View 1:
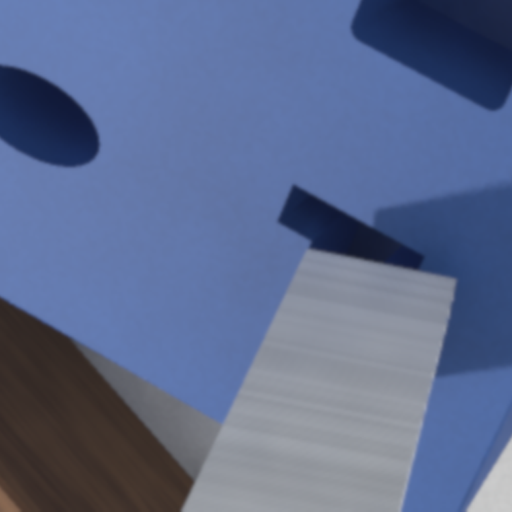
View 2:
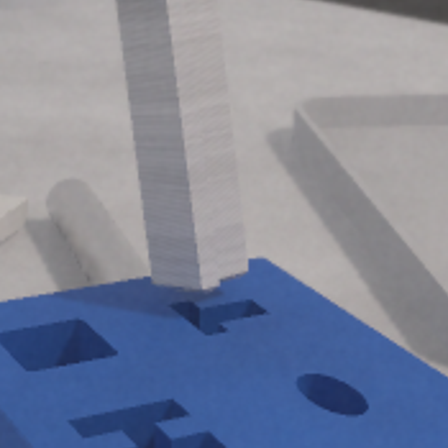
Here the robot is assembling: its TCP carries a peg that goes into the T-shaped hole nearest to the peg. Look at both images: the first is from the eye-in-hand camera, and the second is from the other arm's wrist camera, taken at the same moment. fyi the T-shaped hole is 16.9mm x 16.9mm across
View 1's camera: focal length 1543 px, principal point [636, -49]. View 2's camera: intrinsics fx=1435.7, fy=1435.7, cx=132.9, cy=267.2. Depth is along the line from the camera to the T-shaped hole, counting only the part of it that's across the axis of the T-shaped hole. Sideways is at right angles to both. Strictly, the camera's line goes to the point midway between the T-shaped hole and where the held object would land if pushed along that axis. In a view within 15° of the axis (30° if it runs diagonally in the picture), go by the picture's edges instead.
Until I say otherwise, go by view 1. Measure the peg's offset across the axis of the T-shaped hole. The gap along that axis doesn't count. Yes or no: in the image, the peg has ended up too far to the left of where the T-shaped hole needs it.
No
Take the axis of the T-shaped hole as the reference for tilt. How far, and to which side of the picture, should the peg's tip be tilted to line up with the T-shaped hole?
12° to the right
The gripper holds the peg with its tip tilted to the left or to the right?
The tip is tilted to the left.
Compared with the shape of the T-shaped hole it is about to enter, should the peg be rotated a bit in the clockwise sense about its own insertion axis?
Yes
